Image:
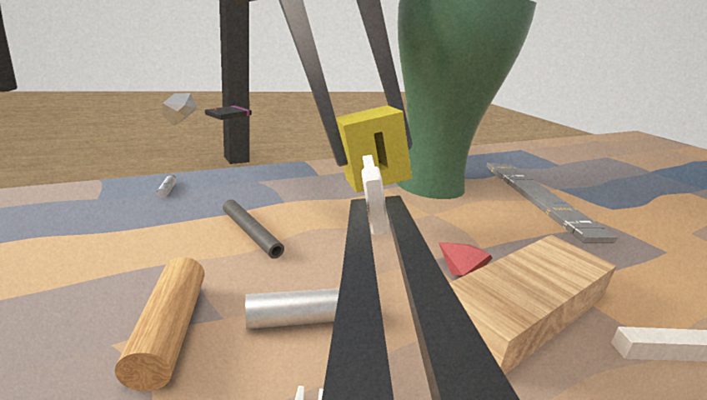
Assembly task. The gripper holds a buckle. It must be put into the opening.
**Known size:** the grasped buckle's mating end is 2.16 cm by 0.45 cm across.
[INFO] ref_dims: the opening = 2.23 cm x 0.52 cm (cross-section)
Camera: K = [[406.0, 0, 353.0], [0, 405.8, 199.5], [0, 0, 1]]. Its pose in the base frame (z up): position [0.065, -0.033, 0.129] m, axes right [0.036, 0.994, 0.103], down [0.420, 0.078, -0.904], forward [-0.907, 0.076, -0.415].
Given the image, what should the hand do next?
Tilt the buckle's rear end 11° to the right and 2° toward the top of the picture, pivoting on its tip. Shift the buckle 14.0 mm to the right and 4.7 mm toward the top of the picture. Then push it straight in.

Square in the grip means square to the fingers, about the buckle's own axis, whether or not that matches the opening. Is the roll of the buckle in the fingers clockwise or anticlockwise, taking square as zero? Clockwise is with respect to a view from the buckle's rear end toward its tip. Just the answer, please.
Anticlockwise

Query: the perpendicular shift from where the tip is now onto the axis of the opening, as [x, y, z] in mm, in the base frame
[-3.0, 13.3, 5.8]

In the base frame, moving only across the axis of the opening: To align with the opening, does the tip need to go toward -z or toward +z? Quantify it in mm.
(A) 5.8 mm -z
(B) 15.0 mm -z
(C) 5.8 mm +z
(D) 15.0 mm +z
C

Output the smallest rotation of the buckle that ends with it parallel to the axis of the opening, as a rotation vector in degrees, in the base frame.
[-1, -3, 11]

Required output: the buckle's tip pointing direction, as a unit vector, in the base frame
[-1.00, 0.02, -0.06]

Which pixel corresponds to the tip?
[370, 174]

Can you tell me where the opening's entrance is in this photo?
[381, 151]

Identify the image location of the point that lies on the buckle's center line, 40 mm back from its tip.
[376, 204]

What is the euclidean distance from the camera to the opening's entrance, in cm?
23.3 cm

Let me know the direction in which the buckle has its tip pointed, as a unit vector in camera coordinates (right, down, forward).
[-0.02, -0.37, 0.93]

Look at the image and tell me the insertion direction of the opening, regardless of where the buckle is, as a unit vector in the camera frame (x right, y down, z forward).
[-0.22, -0.32, 0.92]

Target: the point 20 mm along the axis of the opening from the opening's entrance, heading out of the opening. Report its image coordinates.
[392, 159]

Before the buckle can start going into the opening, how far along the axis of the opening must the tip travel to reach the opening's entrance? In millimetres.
28.5 mm

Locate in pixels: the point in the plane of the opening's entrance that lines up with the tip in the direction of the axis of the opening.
[357, 160]
